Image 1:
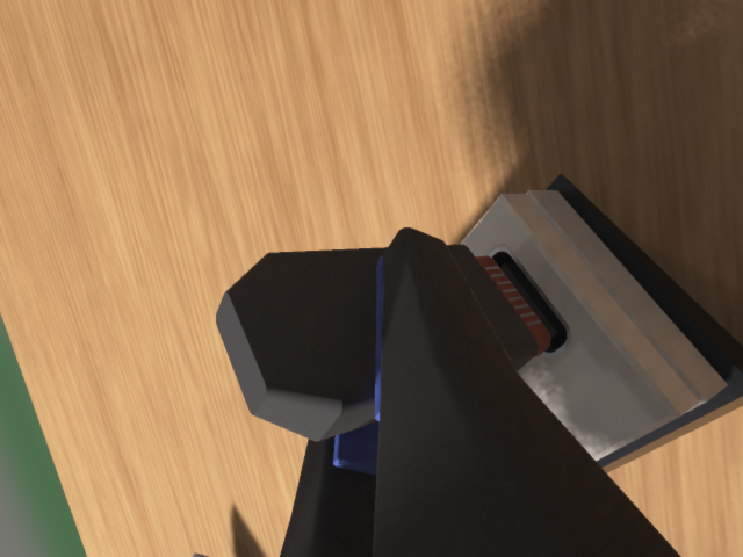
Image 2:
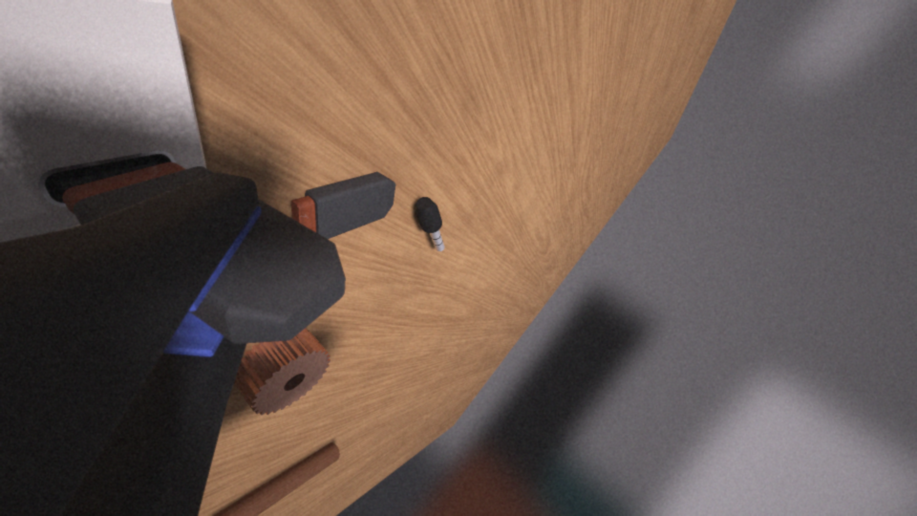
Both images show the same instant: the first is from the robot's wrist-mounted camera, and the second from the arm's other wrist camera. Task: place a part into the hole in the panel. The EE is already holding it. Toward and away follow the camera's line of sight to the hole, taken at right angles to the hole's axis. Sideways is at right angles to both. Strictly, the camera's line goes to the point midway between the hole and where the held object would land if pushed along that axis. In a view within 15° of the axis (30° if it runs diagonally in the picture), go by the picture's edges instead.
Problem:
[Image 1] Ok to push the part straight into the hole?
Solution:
No. Roll the part 2 deg clockwise, as seen from its back end. Then push it straight in.
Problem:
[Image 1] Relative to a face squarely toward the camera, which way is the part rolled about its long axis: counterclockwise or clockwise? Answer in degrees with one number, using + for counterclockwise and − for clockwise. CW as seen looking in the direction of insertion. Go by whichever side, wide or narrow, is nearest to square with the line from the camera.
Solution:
30
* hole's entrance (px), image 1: (524, 300)
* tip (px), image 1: (510, 304)
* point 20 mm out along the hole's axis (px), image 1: (443, 318)
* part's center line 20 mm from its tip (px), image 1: (421, 320)
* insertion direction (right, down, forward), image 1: [0.75, -0.11, 0.65]
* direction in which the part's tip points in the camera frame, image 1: [0.77, -0.08, 0.63]
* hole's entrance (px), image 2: (116, 176)
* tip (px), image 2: (129, 186)
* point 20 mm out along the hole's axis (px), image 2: (185, 224)
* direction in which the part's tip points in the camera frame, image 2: [-0.86, -0.47, 0.20]
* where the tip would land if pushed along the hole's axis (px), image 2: (116, 176)
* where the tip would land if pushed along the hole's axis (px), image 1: (524, 300)
